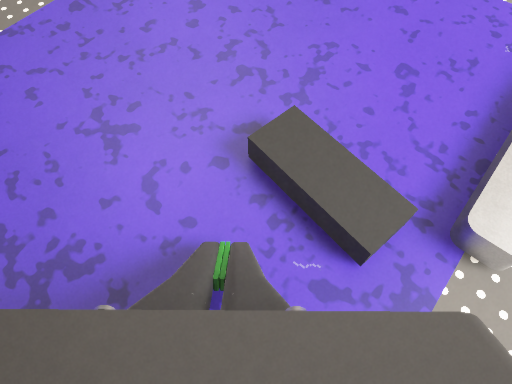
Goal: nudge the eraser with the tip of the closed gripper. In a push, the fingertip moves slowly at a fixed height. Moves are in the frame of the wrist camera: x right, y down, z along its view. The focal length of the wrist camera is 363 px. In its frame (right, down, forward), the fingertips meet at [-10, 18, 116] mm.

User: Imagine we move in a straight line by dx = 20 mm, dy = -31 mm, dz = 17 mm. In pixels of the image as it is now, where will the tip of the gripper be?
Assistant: [285, 154]

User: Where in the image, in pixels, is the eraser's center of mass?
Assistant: [325, 180]

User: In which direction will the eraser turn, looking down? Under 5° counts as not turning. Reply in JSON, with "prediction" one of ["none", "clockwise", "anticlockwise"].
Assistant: {"prediction": "clockwise"}
